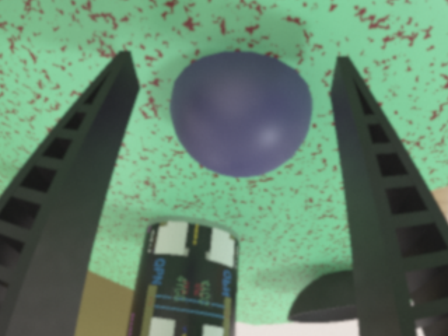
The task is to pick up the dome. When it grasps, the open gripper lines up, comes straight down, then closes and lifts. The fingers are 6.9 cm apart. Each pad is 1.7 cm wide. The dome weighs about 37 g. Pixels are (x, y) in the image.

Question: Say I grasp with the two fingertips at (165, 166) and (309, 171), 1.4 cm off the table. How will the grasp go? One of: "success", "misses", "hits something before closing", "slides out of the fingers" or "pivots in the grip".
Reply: slides out of the fingers
